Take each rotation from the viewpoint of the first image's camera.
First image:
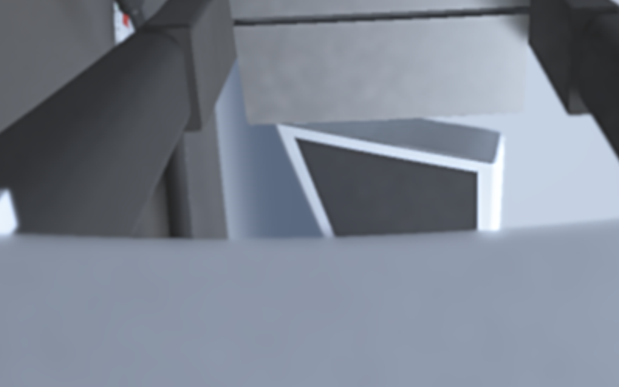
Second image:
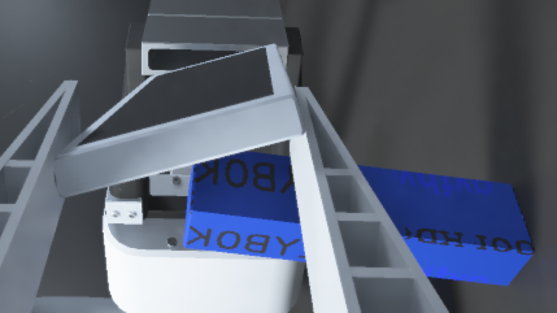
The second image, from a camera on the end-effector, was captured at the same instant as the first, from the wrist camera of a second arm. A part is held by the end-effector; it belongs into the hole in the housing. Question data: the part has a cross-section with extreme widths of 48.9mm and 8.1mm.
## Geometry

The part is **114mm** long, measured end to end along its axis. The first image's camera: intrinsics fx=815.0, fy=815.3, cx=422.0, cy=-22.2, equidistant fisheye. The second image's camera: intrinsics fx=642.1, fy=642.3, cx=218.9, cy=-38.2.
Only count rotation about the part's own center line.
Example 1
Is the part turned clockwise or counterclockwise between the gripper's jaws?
Clockwise

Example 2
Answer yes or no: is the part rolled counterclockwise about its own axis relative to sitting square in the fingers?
No
